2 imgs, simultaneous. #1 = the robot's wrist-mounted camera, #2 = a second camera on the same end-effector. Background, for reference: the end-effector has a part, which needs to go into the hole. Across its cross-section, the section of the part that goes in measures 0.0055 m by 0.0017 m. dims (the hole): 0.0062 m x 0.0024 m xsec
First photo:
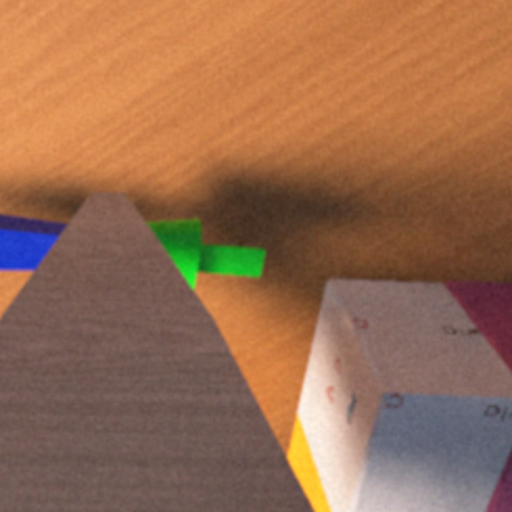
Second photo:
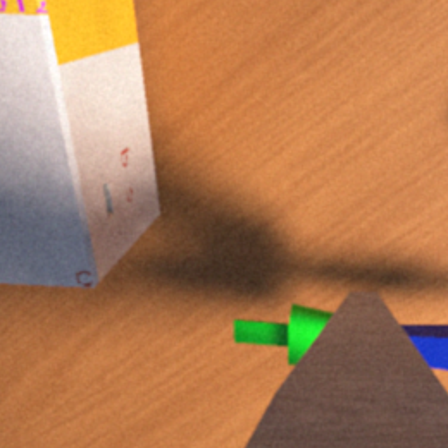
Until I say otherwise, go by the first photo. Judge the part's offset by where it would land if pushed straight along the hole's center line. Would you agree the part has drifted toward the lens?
Yes

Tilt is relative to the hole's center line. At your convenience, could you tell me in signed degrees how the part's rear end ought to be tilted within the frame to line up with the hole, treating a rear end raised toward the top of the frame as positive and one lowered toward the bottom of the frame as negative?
-2°

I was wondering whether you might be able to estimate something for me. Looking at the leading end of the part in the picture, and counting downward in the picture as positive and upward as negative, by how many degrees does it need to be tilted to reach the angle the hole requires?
-2°
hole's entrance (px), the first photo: (350, 408)
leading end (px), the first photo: (262, 261)
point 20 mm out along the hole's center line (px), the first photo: (245, 404)
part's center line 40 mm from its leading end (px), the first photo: (33, 244)
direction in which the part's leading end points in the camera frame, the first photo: [1.00, 0.07, 0.03]
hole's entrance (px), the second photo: (108, 200)
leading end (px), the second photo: (234, 330)
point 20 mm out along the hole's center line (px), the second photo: (219, 205)
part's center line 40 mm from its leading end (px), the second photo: (423, 345)
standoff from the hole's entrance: 20.2 mm
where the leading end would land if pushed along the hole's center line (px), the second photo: (138, 325)
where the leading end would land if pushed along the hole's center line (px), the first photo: (377, 266)

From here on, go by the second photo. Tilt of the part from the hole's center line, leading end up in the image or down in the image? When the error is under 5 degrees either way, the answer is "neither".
neither
